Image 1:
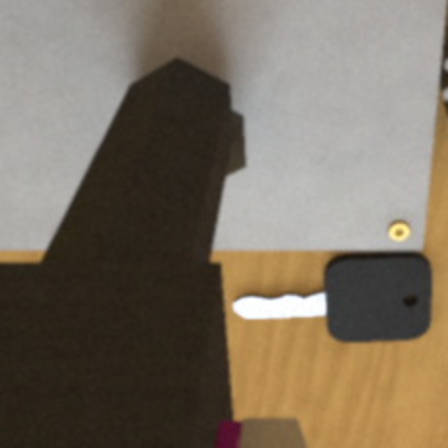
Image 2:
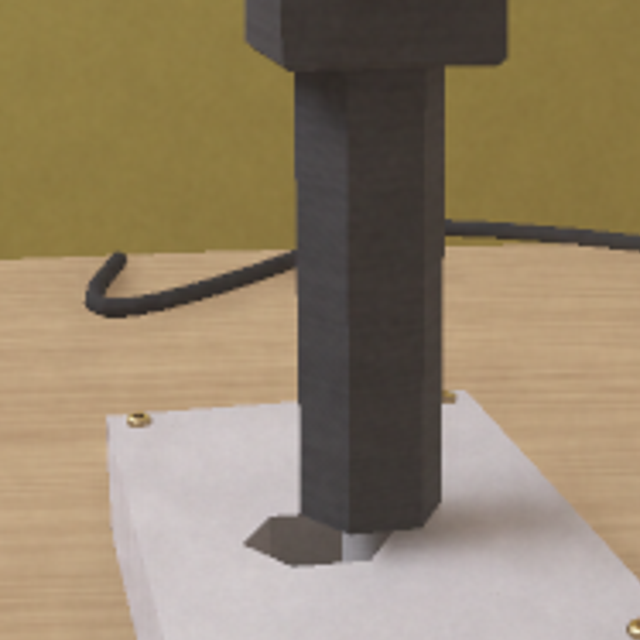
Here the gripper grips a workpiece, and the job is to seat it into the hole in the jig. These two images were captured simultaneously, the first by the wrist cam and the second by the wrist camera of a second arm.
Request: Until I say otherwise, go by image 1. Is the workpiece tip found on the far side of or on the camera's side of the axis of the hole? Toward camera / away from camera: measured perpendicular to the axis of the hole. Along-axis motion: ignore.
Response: camera's side

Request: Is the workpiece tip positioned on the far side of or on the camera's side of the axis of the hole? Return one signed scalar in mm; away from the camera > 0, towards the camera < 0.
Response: -7.3
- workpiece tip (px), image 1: (182, 111)
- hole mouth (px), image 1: (195, 141)
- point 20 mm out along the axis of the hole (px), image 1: (180, 194)
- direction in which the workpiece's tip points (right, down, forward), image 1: [0.00, -0.54, 0.84]
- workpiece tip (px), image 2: (371, 508)
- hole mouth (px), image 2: (318, 537)
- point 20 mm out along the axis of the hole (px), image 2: (317, 408)
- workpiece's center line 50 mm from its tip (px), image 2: (370, 173)
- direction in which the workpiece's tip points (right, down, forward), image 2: [0.01, 0.93, 0.37]
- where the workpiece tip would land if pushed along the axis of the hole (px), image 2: (371, 530)
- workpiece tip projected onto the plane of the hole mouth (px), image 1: (185, 103)

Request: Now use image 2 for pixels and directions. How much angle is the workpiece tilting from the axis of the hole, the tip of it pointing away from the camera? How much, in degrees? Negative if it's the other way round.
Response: 0
